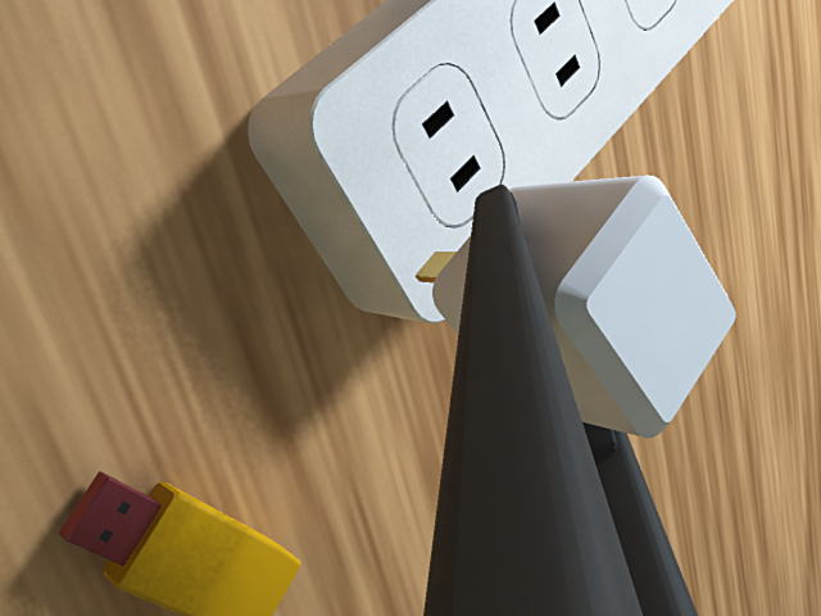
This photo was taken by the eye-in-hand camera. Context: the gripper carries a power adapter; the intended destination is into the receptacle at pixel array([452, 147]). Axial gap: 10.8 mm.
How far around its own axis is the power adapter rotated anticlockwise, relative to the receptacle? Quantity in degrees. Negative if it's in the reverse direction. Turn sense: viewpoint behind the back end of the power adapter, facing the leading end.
+5

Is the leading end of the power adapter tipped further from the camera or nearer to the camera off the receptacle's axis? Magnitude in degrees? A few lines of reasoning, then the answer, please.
Leading end at (445, 290)
30 mm back along its center line: (562, 301)
If it were straight, that would be at (576, 309)
The difference has a component of 14.0 px nearer to the camera
At about 4.12 px/mm, that's 14.0 / 4.12 = 3.4 mm
Its back end leans asin(3.4 / 30) = 7° that way, so its leading end points further from the camera
So: 7° further

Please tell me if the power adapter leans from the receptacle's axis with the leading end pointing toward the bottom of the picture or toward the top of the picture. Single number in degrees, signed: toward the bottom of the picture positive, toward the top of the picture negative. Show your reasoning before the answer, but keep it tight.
Leading end at (445, 290)
30 mm back along its center line: (562, 301)
If it were straight, that would be at (576, 309)
The difference has a component of 9.0 px toward the top of the picture
At about 6.44 px/mm, that's 9.0 / 6.44 = 1.4 mm
Its back end leans asin(1.4 / 30) = 3° that way, so its leading end points toward the bottom of the picture
So: +3

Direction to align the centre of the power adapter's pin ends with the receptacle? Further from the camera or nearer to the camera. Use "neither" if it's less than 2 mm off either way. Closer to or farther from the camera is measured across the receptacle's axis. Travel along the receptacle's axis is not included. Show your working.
Leading end at (445, 290), receptacle at (452, 147)
Gap along the axis ≈ 10.8 mm
Pushed straight in, it lands at (407, 285)
Its miss has a component of 38.9 px nearer to the camera
Scale that way ≈ 3.8 px/mm
Offset = 38.9 / 3.8 = 10.2 mm
So: Further

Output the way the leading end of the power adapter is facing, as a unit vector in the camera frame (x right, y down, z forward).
[-0.56, -0.07, 0.83]
